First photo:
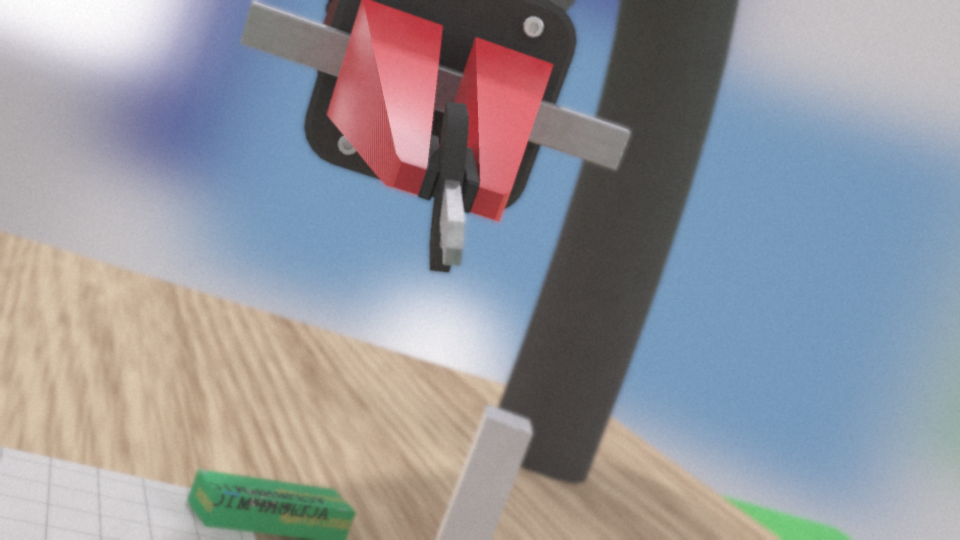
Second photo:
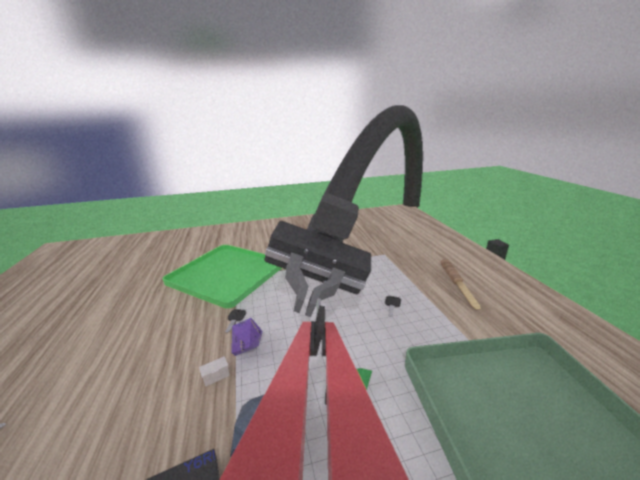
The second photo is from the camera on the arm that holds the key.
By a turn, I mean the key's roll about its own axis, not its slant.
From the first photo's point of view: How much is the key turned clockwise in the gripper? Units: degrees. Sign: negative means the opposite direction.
-11.7
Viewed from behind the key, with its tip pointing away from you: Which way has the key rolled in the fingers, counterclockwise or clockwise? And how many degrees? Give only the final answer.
11.7° clockwise
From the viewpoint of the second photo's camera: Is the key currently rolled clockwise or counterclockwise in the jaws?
clockwise
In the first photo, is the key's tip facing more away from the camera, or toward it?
toward
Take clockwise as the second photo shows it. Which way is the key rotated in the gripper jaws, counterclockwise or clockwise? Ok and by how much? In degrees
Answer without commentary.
11.7° clockwise
